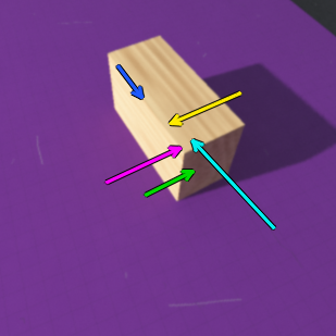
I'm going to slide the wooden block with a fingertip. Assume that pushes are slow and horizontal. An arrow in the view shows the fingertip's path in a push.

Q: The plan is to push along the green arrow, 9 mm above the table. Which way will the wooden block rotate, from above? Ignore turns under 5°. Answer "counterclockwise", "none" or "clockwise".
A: counterclockwise
